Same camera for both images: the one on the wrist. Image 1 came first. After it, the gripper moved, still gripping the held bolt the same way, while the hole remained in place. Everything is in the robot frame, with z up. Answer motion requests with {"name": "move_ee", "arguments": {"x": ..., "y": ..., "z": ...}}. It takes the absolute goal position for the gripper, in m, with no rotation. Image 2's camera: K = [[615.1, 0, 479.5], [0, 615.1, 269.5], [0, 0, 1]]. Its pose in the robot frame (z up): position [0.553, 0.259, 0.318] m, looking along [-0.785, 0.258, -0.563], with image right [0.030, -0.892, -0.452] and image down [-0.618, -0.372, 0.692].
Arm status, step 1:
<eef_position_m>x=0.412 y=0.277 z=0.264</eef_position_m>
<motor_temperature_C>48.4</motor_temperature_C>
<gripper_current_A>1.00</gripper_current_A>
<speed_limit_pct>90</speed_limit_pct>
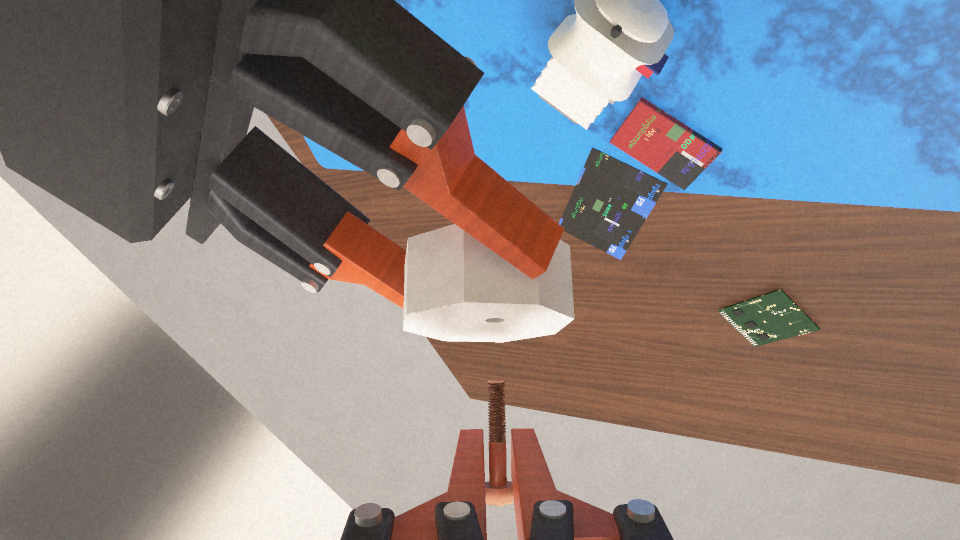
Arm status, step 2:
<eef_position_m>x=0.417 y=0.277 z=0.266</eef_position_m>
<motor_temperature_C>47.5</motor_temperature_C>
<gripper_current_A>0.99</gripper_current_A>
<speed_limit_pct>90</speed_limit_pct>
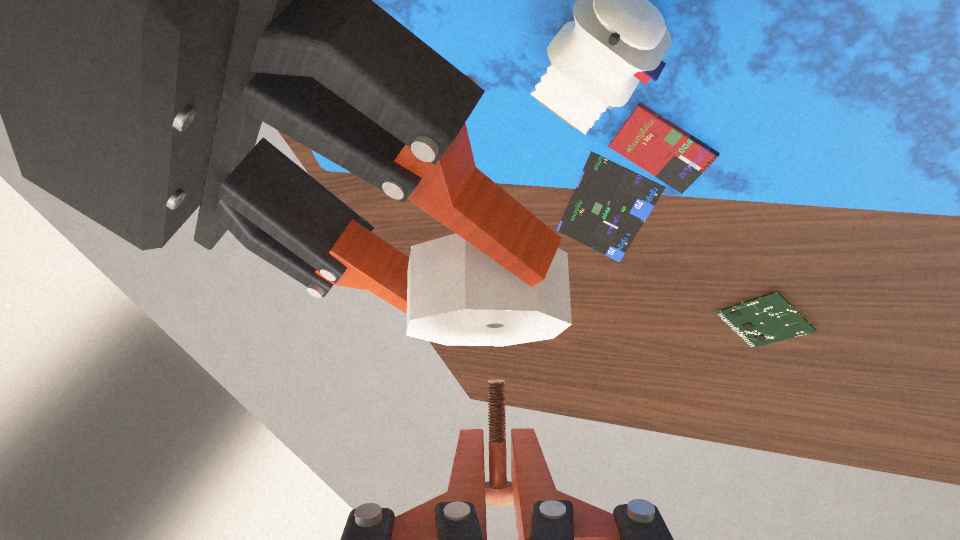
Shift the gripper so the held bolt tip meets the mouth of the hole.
{"name": "move_ee", "arguments": {"x": 0.421, "y": 0.283, "z": 0.256}}

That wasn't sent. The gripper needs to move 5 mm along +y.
{"name": "move_ee", "arguments": {"x": 0.417, "y": 0.282, "z": 0.266}}

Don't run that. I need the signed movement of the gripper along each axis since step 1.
x=0.005 y=0.000 z=0.002
